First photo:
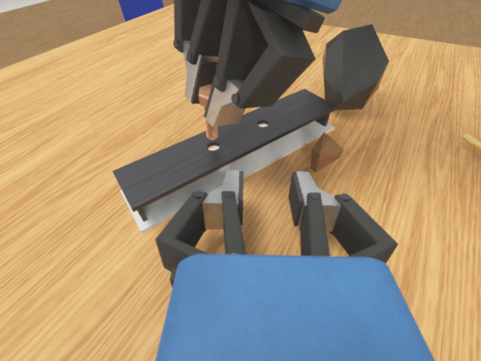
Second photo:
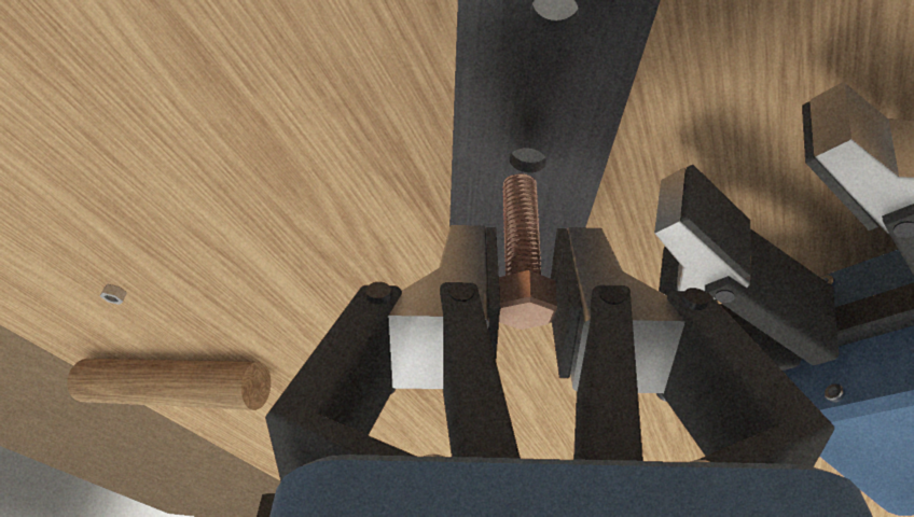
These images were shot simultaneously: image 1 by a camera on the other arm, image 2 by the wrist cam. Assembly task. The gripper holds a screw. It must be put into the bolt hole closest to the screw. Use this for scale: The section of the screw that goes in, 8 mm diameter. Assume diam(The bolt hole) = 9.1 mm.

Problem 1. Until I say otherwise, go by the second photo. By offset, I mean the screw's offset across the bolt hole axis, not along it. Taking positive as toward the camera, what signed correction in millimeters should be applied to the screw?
-1 mm
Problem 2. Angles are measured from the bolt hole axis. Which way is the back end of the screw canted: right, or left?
It's canted right.
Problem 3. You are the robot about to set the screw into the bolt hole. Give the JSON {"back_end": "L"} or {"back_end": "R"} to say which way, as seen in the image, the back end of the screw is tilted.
{"back_end": "R"}
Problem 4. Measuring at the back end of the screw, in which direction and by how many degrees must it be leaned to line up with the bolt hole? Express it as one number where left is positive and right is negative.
+9°
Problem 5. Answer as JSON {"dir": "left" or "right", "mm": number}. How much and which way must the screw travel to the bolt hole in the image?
{"dir": "right", "mm": 1}
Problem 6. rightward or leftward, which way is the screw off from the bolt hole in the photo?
leftward
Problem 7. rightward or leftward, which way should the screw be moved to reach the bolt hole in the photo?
rightward
